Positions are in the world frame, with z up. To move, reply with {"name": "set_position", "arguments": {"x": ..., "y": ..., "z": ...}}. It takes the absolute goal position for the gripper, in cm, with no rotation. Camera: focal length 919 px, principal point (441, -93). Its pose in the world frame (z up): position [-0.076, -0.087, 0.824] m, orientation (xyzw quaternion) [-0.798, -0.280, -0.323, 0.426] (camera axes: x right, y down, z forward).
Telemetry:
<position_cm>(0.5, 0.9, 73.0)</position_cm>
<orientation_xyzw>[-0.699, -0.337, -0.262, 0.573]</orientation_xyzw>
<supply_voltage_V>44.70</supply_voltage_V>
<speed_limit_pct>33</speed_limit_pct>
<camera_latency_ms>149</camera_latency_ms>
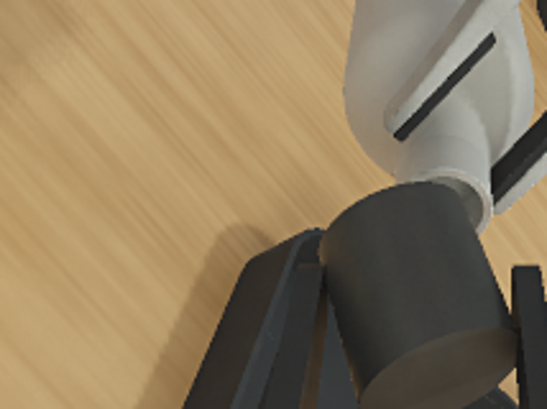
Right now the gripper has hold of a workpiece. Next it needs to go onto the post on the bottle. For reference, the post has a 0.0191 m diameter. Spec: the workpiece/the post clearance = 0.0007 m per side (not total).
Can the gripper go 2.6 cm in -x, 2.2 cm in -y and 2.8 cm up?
{"name": "set_position", "arguments": {"x": -2.1, "y": -1.3, "z": 75.8}}
